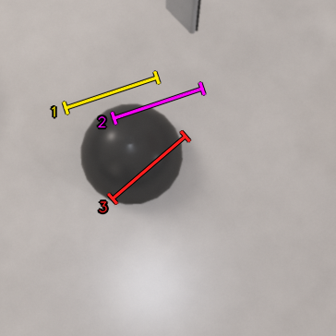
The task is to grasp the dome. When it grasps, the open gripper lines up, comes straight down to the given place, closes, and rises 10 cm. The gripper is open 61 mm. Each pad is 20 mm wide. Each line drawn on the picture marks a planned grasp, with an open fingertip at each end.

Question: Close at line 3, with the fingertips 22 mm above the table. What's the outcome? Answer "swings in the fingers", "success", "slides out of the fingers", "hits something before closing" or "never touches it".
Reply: slides out of the fingers
